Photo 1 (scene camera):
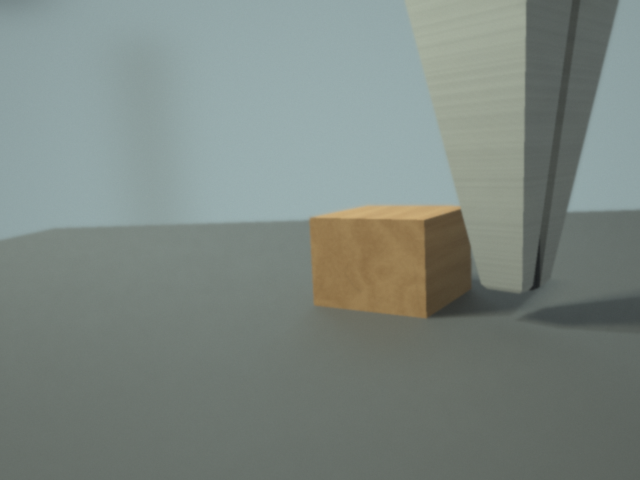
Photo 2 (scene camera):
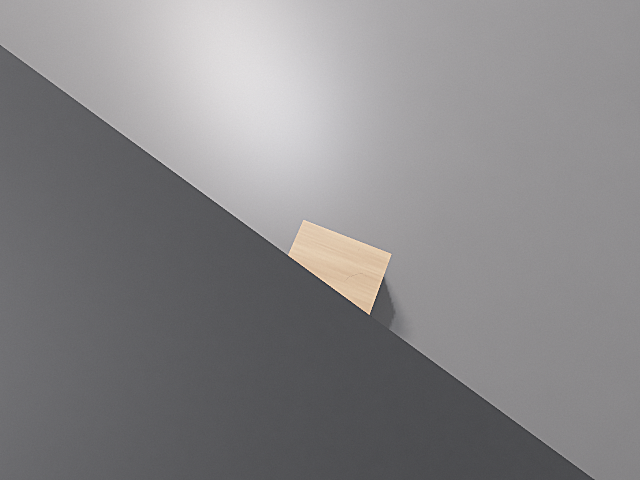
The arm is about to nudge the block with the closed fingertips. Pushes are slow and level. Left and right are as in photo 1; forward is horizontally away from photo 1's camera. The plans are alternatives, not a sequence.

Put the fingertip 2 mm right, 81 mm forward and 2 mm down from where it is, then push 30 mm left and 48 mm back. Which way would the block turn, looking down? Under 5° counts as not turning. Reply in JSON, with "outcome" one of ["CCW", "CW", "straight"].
{"outcome": "CW"}

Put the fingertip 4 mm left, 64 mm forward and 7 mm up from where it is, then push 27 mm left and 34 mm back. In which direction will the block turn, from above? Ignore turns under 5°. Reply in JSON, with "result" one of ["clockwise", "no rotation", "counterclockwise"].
{"result": "clockwise"}

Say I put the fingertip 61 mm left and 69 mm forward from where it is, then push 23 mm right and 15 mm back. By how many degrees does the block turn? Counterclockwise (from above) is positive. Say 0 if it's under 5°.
-17

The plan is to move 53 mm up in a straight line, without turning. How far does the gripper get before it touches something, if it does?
All the way

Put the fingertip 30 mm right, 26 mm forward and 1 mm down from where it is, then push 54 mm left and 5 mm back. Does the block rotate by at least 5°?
Yes.

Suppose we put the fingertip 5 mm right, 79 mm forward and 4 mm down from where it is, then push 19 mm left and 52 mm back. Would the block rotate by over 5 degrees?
Yes.

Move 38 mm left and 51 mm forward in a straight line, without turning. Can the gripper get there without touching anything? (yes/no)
no
